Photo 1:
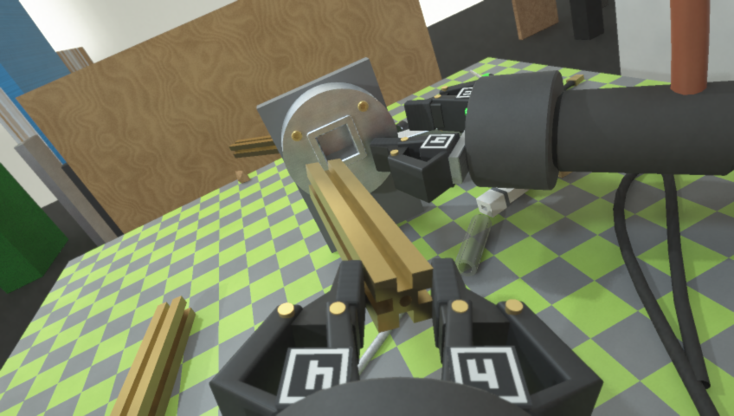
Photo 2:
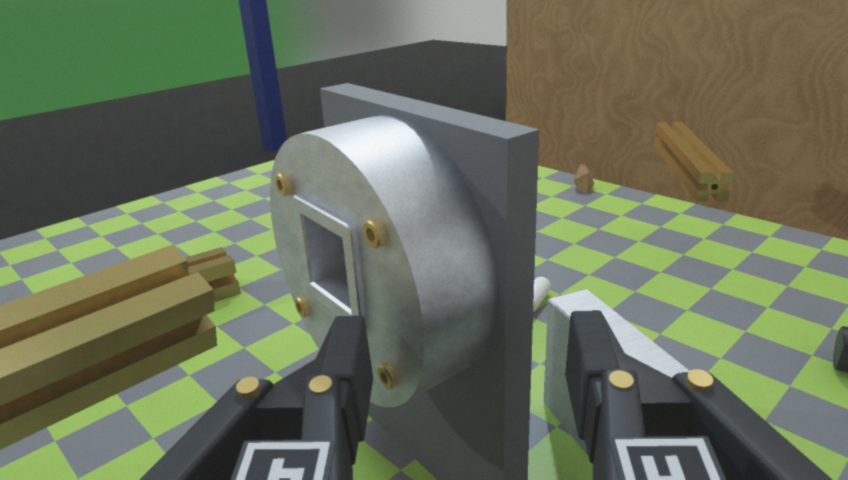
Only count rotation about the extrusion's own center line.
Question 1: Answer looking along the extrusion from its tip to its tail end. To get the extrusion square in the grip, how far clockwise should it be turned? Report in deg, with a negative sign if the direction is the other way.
-1
